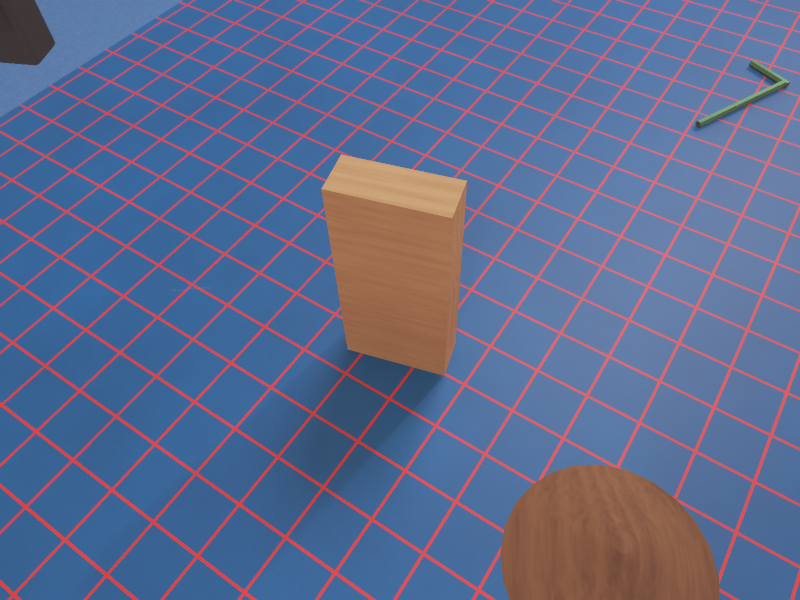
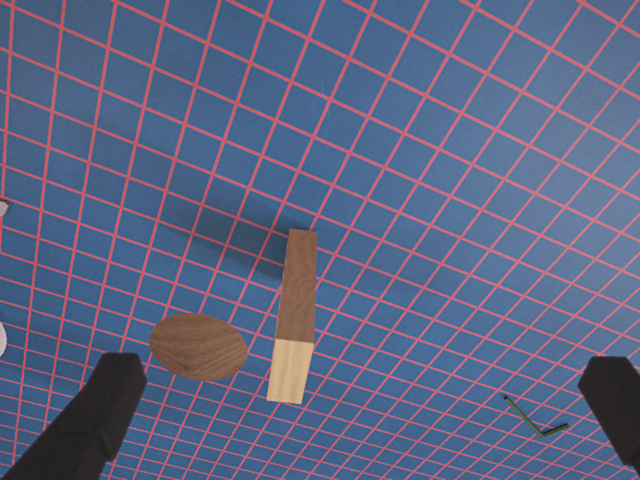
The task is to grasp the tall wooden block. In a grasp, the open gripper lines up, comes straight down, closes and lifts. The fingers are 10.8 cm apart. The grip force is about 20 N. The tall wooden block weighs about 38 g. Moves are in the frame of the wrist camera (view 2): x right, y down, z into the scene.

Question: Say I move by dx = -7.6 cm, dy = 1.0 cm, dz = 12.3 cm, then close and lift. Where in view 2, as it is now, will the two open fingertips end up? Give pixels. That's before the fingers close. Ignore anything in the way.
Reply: (93, 318) and (297, 319)

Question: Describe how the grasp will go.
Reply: A finger hits the tall wooden block on the way in.

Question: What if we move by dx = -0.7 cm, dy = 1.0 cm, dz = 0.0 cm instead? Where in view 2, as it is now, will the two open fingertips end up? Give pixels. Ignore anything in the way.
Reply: (116, 407) and (554, 411)
